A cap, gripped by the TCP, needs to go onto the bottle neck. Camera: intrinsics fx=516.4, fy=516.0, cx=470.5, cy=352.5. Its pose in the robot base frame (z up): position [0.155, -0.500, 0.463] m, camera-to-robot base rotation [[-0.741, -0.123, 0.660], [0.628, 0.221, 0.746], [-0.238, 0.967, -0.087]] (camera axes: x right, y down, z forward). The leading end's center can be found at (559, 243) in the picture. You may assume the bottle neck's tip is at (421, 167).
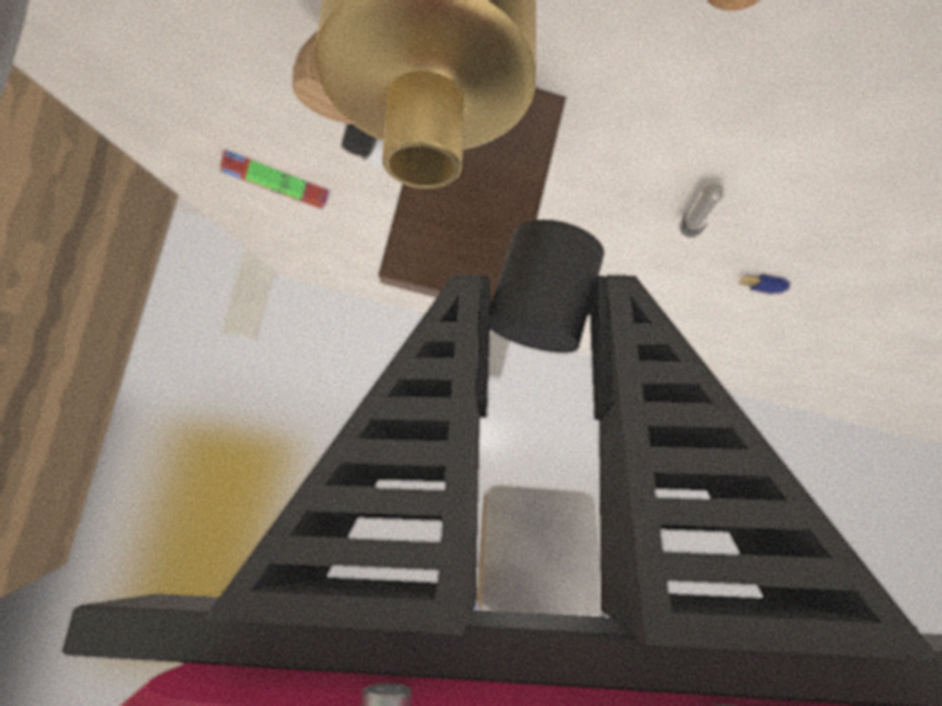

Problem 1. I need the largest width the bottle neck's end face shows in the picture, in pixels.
80
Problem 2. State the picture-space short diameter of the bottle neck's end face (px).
47
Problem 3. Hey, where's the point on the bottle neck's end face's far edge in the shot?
(426, 189)
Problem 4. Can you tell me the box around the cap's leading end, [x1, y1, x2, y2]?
[514, 217, 605, 266]
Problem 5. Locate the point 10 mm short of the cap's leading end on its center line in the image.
(543, 296)
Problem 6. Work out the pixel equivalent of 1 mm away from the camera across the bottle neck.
4.3
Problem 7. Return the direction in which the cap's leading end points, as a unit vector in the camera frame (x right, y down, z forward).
[0.30, -0.93, 0.22]
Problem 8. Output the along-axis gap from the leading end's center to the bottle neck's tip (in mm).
3.2
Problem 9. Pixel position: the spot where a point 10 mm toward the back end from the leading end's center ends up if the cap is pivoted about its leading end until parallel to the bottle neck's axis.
(559, 298)
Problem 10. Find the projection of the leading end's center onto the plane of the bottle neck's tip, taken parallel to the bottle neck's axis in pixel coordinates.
(558, 226)
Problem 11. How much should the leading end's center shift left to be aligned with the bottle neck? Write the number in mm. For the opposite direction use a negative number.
21.7
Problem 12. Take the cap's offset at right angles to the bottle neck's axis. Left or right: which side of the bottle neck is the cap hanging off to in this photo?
right
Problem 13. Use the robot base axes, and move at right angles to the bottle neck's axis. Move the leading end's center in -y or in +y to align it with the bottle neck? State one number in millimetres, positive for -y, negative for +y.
26.5
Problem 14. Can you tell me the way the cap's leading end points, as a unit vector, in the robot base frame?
[0.04, 0.15, -0.99]
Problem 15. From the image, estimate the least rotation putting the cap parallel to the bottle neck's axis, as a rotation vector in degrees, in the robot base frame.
[-8, -13, -2]
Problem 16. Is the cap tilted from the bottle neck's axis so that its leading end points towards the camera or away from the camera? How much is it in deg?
0.8° towards
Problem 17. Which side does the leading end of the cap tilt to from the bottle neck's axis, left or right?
right
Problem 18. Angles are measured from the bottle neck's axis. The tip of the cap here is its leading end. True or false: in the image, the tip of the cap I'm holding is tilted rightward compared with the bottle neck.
True
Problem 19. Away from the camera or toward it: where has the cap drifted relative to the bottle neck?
Away from it
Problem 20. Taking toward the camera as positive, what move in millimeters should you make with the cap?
16.8 mm
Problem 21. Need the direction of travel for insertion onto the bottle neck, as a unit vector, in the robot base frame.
[0.26, 0.00, -0.96]
